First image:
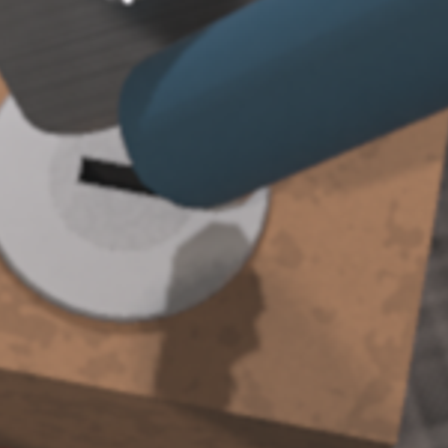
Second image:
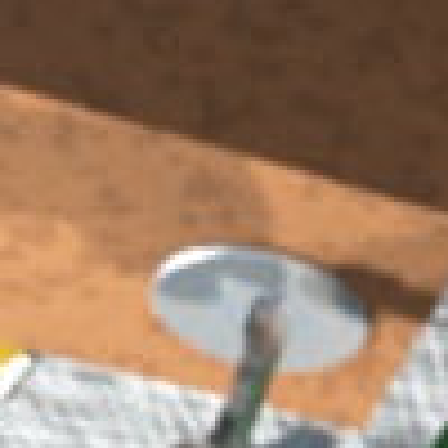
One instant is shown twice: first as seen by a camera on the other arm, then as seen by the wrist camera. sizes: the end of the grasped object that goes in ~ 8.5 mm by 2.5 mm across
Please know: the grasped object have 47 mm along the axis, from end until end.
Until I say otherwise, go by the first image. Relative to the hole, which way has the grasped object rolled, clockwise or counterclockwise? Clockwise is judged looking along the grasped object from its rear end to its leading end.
Counterclockwise
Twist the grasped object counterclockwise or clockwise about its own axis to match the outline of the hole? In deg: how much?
21° clockwise
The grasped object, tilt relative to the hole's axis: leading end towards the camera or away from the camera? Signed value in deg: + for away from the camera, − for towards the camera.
-6
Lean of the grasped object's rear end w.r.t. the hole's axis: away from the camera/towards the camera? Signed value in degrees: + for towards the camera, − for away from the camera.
-6
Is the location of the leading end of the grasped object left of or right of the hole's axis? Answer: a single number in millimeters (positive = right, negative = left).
10
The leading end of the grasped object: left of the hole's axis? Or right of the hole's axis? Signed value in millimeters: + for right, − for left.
10
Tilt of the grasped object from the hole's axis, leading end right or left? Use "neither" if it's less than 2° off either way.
Right
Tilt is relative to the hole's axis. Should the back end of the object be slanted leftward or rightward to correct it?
It should be slanted rightward.
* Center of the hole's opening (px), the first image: (124,178)
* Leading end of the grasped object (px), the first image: (227,198)
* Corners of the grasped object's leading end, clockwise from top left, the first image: (211,190), (238,183), (243,206), (216,213)
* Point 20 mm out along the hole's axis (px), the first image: (140,112)
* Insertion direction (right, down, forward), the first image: [0.02, 0.23, 0.97]
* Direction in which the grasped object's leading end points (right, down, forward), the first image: [0.31, 0.40, 0.86]
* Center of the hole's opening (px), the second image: (260,316)
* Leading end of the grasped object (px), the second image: (280,296)
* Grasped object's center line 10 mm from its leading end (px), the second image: (252,372)
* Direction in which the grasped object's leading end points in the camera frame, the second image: [0.31, -0.93, 0.18]
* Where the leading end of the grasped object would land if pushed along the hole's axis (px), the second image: (283,278)
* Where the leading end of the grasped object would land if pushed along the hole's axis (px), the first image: (224,206)
